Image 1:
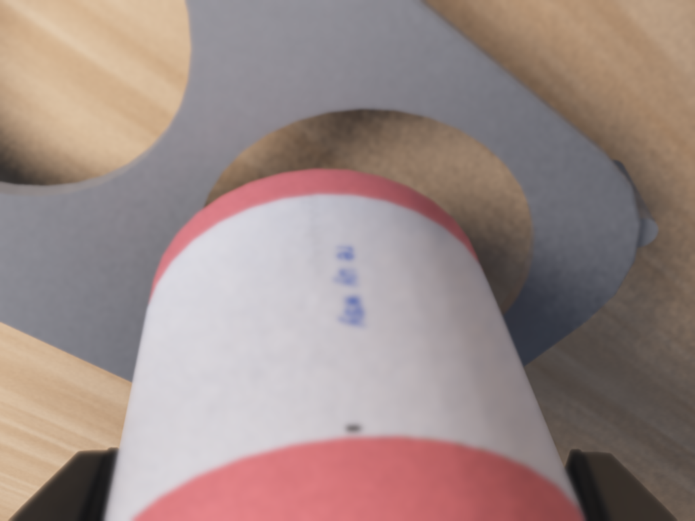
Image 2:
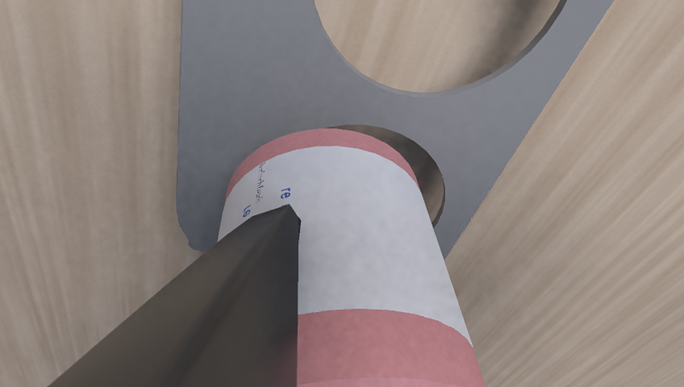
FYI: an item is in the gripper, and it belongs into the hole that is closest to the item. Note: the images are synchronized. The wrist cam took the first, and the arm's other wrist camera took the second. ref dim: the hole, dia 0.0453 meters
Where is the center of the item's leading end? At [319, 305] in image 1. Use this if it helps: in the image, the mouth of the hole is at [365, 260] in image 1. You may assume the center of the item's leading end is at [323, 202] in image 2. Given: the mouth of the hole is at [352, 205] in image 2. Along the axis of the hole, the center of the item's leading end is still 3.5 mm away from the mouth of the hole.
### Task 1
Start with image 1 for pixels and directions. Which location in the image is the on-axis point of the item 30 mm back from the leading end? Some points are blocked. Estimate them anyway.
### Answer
[337, 490]
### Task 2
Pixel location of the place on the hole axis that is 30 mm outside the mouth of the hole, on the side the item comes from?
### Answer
[370, 442]
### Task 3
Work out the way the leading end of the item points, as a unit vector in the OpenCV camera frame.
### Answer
[-0.09, -0.59, 0.81]
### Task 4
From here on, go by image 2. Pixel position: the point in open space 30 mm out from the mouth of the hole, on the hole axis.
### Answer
[356, 307]
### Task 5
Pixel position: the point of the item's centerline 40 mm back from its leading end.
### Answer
[336, 372]
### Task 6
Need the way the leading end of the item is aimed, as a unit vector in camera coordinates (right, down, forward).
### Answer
[-0.09, -0.68, 0.73]
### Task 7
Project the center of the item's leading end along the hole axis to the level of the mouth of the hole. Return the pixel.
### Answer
[324, 193]
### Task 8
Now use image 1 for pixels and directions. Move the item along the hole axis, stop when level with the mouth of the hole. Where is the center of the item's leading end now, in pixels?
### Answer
[320, 287]
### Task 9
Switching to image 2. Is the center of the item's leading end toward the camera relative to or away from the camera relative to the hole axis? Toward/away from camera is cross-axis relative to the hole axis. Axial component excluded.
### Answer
toward
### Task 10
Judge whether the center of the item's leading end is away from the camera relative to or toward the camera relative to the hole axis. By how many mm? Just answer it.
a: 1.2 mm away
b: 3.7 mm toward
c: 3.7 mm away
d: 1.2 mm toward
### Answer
b
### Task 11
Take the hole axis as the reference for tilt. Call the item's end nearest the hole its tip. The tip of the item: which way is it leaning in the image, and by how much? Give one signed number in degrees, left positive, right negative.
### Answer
5°
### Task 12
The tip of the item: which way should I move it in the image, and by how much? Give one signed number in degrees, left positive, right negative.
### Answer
-5°
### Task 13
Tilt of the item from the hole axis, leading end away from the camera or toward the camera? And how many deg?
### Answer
toward, 4 degrees
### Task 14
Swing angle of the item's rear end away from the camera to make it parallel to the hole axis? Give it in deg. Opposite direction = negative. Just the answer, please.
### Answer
-4
